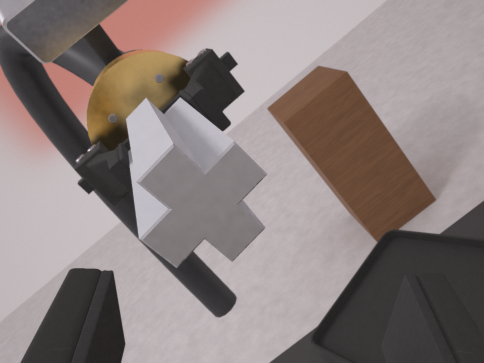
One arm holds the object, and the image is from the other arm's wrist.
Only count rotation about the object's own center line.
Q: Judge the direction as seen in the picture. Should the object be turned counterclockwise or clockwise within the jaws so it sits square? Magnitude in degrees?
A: clockwise, 5°
